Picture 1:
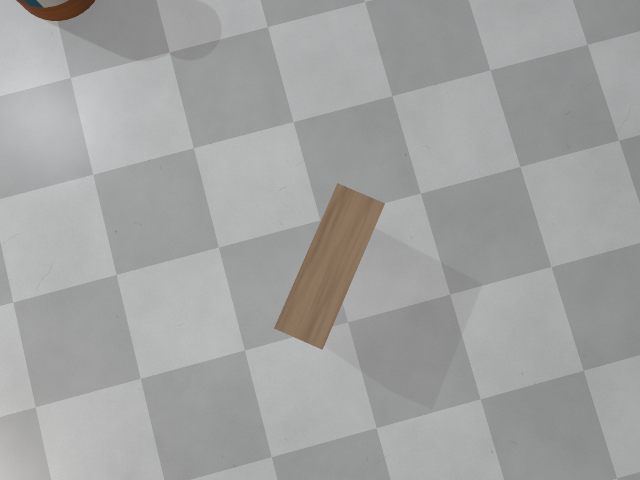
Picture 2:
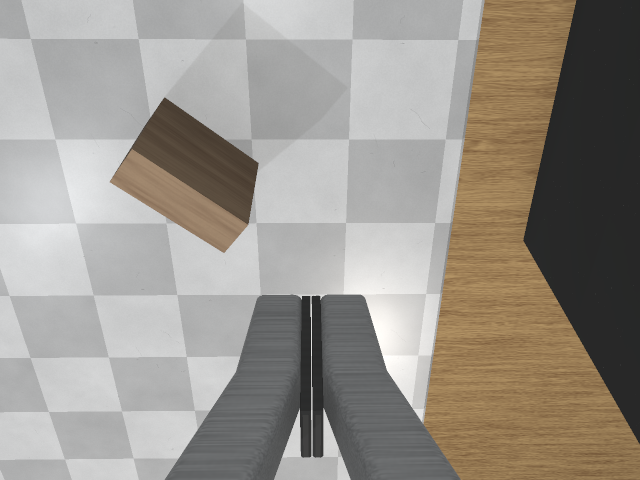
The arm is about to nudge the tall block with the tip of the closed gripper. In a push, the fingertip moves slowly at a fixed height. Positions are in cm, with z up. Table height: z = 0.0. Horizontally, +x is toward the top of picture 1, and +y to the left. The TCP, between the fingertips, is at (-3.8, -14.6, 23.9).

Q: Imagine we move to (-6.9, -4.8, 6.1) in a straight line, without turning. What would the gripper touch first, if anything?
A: Nothing
